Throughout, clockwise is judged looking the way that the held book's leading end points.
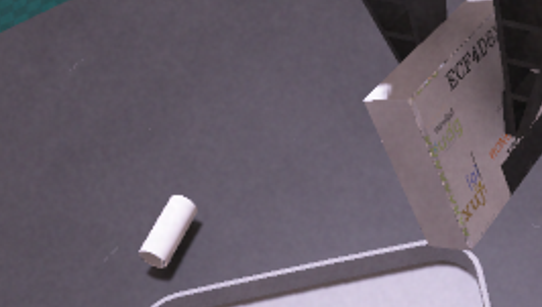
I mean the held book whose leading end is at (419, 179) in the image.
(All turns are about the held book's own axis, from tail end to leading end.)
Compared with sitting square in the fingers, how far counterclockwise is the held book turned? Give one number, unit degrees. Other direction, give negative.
-15
